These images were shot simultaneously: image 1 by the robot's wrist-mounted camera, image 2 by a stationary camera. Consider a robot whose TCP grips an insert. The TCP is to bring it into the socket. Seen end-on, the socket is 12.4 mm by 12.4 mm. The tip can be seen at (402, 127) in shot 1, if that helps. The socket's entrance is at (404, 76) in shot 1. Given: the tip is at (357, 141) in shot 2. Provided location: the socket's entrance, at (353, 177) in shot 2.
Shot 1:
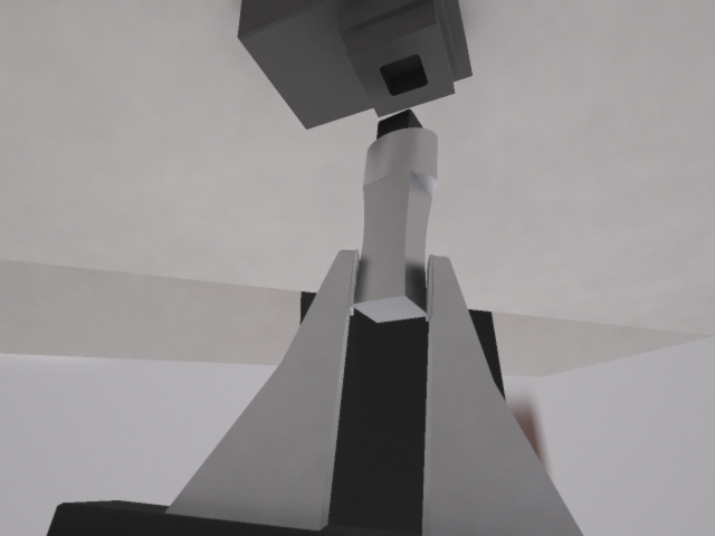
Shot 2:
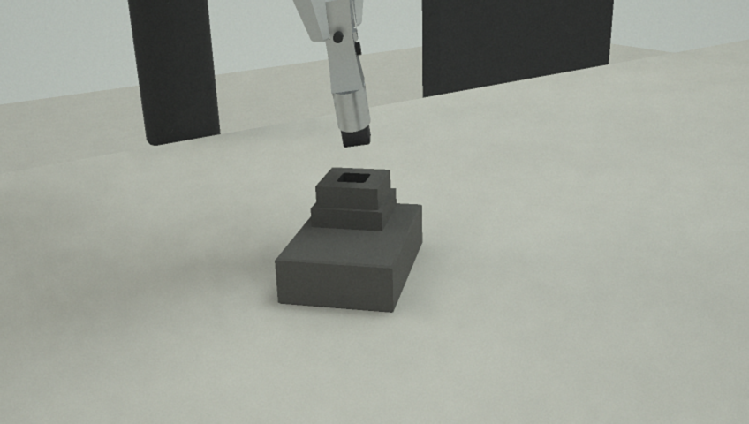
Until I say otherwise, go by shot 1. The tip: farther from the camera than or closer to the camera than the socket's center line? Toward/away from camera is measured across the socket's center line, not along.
farther
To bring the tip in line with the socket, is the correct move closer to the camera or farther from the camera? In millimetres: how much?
3.3 mm closer
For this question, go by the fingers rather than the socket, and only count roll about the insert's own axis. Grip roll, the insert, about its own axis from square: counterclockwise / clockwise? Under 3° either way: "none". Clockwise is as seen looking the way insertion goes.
counterclockwise
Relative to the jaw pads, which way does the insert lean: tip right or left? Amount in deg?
0°
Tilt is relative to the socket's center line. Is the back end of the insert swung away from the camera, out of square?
No
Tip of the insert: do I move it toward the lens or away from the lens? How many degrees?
Toward the lens, 4°
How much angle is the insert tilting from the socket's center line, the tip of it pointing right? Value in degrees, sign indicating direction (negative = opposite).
7
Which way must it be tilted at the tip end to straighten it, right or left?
left
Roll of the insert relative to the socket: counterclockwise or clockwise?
counterclockwise
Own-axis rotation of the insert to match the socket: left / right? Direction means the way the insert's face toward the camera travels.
right
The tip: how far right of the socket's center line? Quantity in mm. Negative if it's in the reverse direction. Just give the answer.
-1.9
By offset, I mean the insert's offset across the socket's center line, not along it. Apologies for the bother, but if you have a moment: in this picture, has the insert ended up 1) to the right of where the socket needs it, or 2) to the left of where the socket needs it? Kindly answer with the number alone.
2
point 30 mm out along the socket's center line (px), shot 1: (412, 155)
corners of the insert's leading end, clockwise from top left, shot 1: (378, 121), (410, 108), (426, 132), (395, 144)
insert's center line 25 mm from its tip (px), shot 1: (397, 194)
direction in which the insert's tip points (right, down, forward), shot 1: [0.09, -0.89, 0.44]
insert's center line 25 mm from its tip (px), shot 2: (347, 83)
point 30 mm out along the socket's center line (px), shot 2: (351, 108)
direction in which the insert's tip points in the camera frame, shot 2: [0.14, 0.90, 0.42]
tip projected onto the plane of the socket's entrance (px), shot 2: (358, 179)
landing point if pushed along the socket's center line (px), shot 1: (398, 85)
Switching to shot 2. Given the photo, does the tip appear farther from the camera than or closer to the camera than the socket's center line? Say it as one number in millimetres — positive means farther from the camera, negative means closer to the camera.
-3.2
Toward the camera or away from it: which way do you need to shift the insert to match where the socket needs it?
Away
